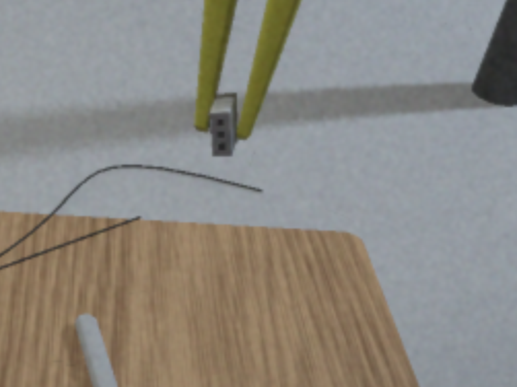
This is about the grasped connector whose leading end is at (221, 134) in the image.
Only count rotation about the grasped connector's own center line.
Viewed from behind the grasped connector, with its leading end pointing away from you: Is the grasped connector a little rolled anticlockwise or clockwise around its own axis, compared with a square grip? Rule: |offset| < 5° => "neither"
clockwise
